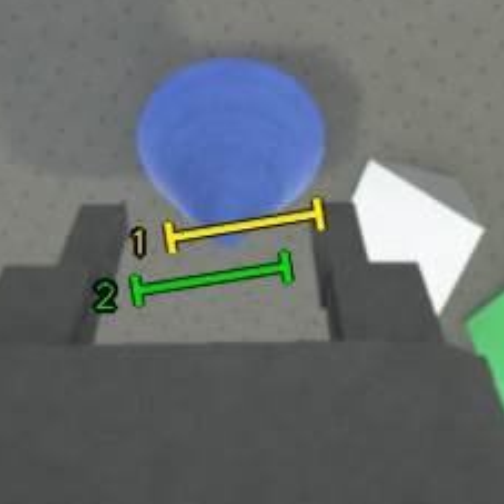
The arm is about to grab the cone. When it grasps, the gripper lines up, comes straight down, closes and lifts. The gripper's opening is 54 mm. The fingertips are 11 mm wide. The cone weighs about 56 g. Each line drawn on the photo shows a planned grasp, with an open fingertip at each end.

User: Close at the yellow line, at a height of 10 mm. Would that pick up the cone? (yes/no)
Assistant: no
